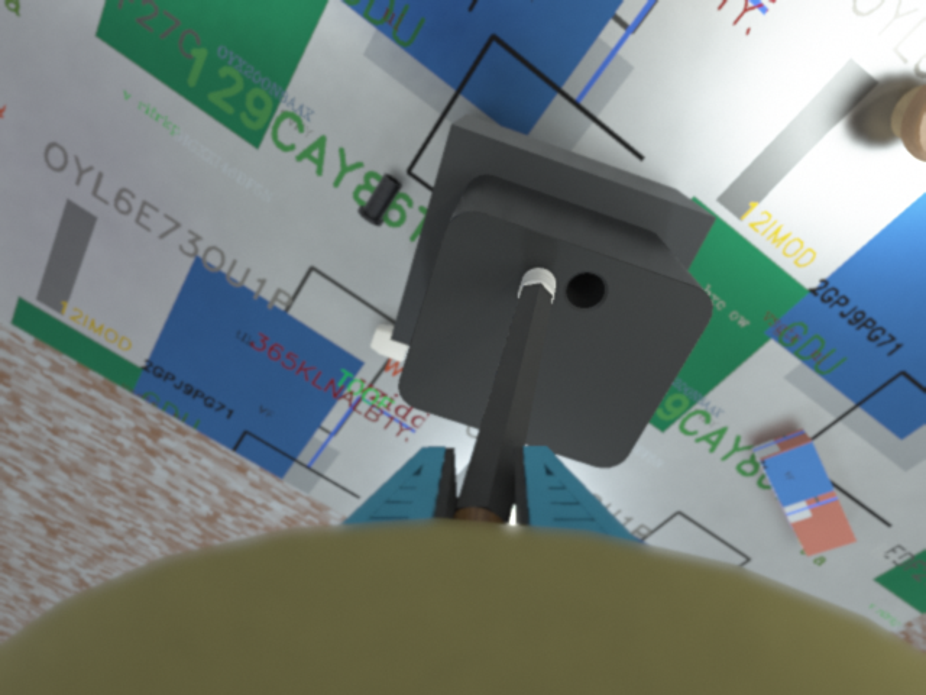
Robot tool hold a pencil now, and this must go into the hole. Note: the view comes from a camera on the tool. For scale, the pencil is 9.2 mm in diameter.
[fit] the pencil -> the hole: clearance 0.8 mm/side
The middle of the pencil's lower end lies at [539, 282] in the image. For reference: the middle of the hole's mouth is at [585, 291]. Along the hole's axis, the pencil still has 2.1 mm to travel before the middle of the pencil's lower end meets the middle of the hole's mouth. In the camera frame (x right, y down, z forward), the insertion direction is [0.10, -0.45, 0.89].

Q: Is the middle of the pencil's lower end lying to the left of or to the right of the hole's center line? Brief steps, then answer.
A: Leading end at [539, 282], hole at [585, 291]
Gap along the axis ≈ 2.1 mm
Pushed straight in, it lands at [538, 279]
Its miss has a component of 43.8 px left
Scale that way ≈ 3.66 px/mm
Offset = 43.8 / 3.66 = 12.0 mm
Answer: left

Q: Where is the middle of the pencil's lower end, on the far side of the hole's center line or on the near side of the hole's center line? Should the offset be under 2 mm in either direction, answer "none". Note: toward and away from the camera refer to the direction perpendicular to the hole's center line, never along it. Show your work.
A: Leading end at [539, 282], hole at [585, 291]
Gap along the axis ≈ 2.1 mm
Pushed straight in, it lands at [538, 279]
Its miss has a component of 21.2 px to the near side
Scale that way ≈ 3.37 px/mm
Offset = 21.2 / 3.37 = 6.3 mm
Answer: near side

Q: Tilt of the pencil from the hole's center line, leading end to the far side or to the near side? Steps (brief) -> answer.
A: Leading end at [539, 282]
50 mm back along its center line: [513, 387]
If it were straight, that would be at [545, 371]
The difference has a component of 11.7 px to the far side
At about 4.49 px/mm, that's 11.7 / 4.49 = 2.6 mm
Its back end leans asin(2.6 / 50) = 3° that way, so its leading end points to the near side
Answer: near side

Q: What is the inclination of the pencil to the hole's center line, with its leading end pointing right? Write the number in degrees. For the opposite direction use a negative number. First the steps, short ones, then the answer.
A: Leading end at [539, 282]
50 mm back along its center line: [513, 387]
If it were straight, that would be at [545, 371]
The difference has a component of 35.8 px left
At about 5.15 px/mm, that's 35.8 / 5.15 = 7.0 mm
Its back end leans asin(7.0 / 50) = 8° that way, so its leading end points right
Answer: +8
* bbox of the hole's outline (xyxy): [566, 273, 605, 309]
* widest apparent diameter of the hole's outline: 40 px
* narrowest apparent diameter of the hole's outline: 36 px
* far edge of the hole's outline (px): [588, 309]
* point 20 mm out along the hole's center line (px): [594, 320]
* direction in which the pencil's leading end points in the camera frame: [0.22, -0.52, 0.83]
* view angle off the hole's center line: 22 degrees
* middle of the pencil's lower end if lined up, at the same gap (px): [586, 294]
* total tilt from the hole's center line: 9 degrees
